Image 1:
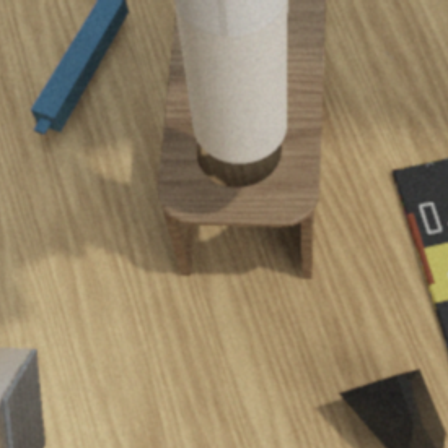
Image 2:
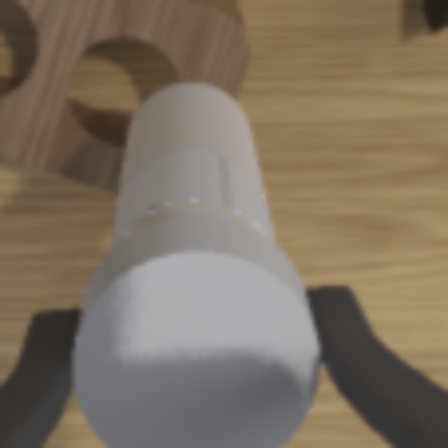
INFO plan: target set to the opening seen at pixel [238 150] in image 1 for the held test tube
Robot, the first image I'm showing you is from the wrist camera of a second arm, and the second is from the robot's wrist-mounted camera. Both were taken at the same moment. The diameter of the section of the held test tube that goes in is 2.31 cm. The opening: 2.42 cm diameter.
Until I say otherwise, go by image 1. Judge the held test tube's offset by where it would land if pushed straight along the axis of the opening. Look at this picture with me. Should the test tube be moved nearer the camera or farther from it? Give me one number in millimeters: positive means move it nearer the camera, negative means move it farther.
-13.5 mm
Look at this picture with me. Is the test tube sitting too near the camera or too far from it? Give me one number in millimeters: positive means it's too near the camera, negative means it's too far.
+13.5 mm
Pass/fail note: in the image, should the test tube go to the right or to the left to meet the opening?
To the left
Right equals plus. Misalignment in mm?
1.2 mm
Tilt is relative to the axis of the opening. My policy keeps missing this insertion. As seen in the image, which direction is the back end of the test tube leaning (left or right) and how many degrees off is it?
Right, 2 degrees
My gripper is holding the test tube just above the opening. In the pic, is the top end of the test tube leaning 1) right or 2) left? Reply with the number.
1
